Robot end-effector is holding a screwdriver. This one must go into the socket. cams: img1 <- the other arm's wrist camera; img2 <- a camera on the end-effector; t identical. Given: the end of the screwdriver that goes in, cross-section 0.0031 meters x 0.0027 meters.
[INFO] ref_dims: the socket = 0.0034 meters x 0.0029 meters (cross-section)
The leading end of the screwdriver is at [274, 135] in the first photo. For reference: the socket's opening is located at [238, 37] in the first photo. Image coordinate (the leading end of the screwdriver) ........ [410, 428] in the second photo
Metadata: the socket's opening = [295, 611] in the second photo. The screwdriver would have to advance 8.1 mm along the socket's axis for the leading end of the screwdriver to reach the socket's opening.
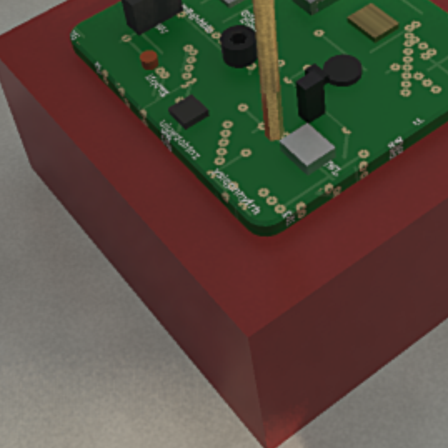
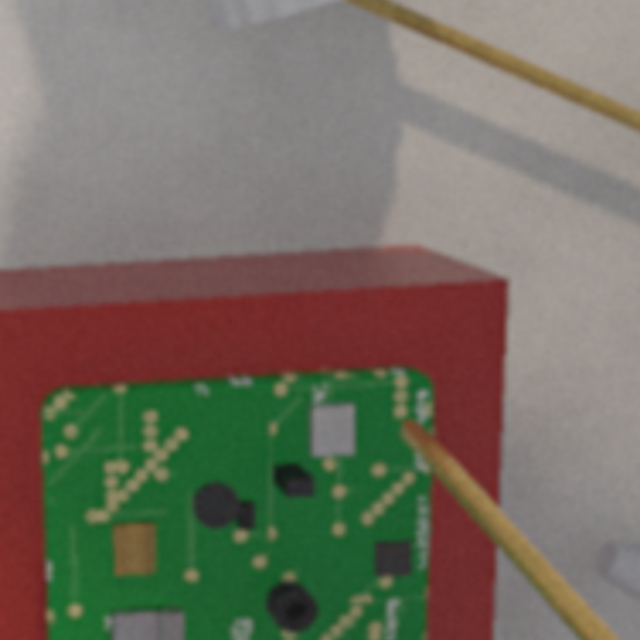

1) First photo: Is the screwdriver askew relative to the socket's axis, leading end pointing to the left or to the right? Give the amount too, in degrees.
Left, 1°
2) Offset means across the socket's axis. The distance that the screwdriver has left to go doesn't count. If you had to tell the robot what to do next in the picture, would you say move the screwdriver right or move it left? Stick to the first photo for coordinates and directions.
I'd say move it left.
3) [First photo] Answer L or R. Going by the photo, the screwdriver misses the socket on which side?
R
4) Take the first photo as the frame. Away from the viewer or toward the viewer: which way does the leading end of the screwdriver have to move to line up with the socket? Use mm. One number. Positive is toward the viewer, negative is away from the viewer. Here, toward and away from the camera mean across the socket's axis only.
-33.0
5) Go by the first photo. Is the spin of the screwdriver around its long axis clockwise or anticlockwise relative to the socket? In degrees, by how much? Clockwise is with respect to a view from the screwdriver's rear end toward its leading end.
Can't tell exactly from this view: probably between 12° clockwise and 23° anticlockwise. I'd look again from closer, or from another side.
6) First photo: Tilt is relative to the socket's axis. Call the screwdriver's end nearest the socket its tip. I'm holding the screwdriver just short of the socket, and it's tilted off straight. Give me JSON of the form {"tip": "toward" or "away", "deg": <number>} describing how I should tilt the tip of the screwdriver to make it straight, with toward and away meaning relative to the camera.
{"tip": "away", "deg": 5}
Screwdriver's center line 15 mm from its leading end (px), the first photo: [268, 62]
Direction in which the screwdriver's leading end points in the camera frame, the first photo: [0.08, 0.75, 0.65]
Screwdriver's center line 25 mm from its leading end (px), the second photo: [464, 488]
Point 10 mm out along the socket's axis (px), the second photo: [314, 635]
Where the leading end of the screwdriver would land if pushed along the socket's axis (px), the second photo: [391, 415]
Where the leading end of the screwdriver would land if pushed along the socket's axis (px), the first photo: [278, 167]
